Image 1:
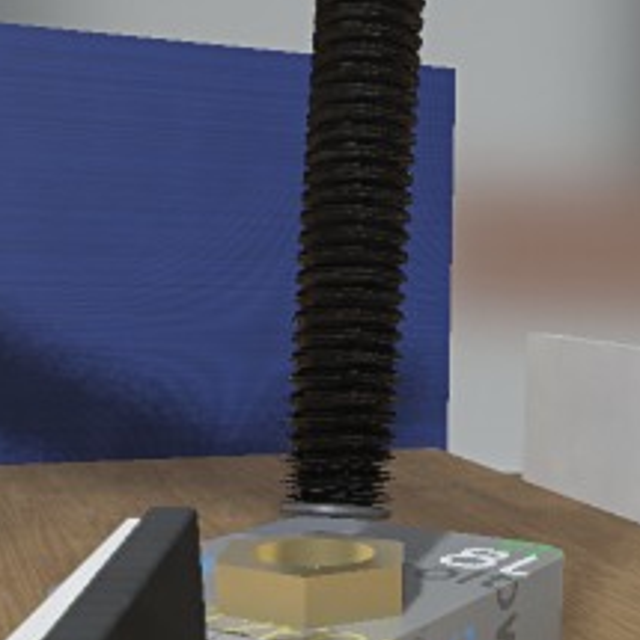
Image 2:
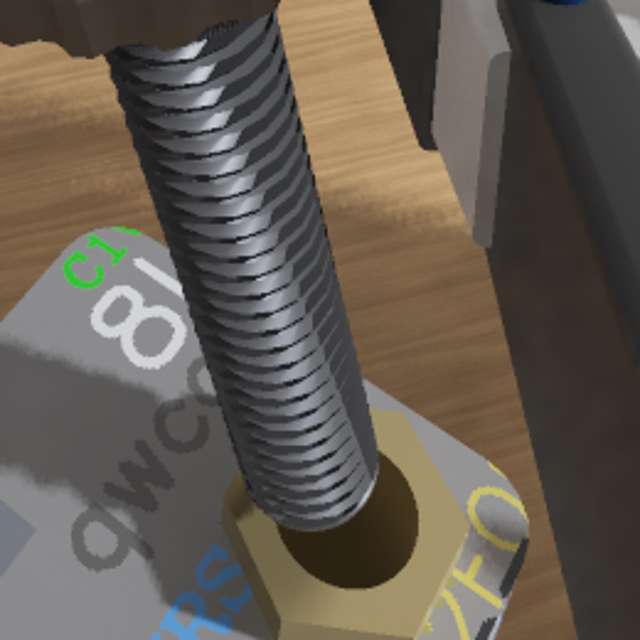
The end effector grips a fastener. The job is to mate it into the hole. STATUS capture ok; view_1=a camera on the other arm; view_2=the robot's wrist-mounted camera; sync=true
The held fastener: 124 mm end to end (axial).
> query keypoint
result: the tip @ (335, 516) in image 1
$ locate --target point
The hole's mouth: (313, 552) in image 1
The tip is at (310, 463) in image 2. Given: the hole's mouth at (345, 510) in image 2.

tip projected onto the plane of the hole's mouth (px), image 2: (308, 481)

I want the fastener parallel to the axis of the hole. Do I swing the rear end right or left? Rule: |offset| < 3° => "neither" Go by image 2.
right
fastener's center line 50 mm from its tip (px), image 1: (354, 233)
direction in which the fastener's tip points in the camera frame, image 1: [-0.06, 1.00, -0.06]
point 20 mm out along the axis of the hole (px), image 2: (360, 438)

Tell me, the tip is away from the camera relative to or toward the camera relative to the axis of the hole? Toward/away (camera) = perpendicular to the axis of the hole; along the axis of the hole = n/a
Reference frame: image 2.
away

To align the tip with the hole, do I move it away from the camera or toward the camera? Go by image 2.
toward
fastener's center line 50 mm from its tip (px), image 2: (247, 237)
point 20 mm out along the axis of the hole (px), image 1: (313, 435)
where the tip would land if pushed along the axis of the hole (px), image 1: (335, 545)
